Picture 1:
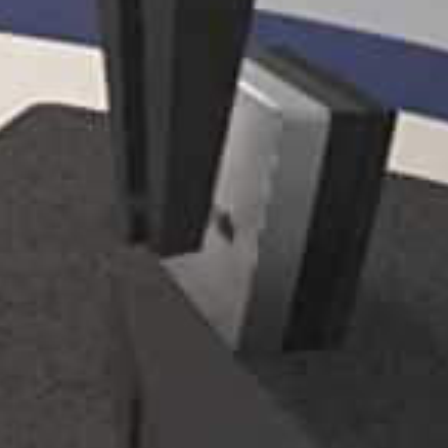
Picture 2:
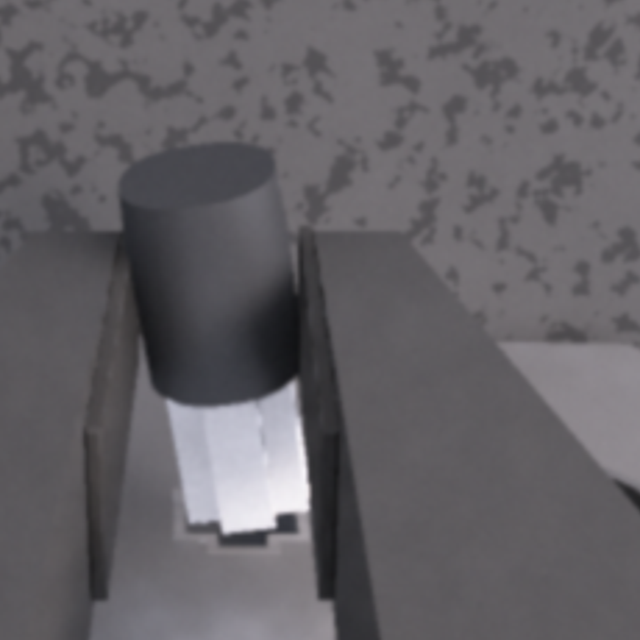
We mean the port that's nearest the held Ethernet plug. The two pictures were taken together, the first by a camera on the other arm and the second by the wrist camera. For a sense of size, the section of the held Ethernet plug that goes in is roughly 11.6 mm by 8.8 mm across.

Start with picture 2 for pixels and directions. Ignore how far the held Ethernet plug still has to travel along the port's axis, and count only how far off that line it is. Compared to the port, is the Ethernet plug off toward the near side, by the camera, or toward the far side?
Toward the near side, 7.6 mm.
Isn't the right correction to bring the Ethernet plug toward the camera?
No
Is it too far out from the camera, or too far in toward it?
Too far in toward the camera, 7.6 mm.
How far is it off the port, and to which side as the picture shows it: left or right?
0.7 mm to the right
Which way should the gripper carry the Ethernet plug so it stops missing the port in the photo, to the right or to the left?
It should carry it to the left.
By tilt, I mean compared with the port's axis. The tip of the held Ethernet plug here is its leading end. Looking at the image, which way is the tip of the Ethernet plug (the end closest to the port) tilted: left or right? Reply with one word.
right
